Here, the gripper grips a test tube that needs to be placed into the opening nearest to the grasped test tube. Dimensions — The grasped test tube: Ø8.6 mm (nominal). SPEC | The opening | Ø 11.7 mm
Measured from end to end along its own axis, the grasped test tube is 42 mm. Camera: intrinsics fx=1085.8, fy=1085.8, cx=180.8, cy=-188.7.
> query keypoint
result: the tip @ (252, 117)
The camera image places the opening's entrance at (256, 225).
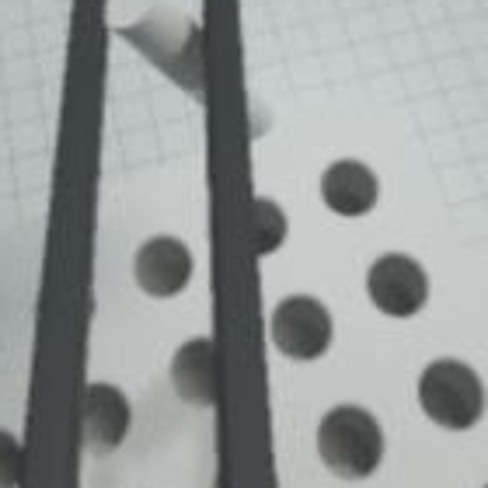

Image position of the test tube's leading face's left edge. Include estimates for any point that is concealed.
(231, 121)
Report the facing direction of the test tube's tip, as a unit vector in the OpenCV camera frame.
[0.45, 0.57, 0.69]
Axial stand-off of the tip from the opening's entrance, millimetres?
56.2 mm
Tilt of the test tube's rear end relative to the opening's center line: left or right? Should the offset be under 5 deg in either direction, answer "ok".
left
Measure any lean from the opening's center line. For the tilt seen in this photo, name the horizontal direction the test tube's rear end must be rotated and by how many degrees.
Right, 22.8°
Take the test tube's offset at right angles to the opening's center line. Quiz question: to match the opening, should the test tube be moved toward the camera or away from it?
Away from it
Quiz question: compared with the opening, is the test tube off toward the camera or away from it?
Toward it
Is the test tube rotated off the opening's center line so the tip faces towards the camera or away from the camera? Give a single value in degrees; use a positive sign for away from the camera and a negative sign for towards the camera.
-0.1
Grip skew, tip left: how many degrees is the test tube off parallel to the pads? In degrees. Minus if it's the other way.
-27.7
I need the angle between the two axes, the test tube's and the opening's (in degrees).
22.8
